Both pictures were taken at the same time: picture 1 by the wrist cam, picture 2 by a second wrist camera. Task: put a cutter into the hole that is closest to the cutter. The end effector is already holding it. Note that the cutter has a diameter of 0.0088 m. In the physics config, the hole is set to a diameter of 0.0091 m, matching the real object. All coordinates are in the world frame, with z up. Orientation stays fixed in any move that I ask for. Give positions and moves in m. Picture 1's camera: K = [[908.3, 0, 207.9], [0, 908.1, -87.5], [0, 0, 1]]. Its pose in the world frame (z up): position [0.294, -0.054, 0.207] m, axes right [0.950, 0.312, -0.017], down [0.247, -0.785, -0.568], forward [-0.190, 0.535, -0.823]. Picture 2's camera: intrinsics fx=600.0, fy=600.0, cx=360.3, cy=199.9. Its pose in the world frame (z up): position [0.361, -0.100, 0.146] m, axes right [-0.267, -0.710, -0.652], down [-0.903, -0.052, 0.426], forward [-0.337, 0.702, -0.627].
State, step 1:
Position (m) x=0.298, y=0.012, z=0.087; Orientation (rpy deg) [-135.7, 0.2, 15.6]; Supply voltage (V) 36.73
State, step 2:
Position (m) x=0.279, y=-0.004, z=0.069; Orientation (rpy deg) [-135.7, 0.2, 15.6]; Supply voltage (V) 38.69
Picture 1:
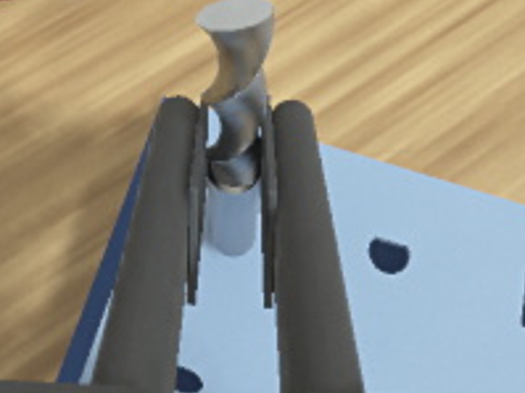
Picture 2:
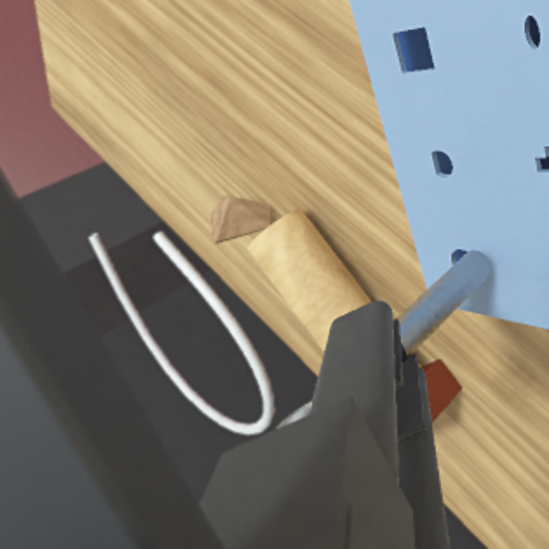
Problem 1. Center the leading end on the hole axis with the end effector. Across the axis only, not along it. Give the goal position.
x=0.278, y=0.002, z=0.069

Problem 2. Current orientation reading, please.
[-135.7, 0.2, 15.6]

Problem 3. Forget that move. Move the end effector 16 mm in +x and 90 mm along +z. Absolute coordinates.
x=0.295, y=-0.004, z=0.159
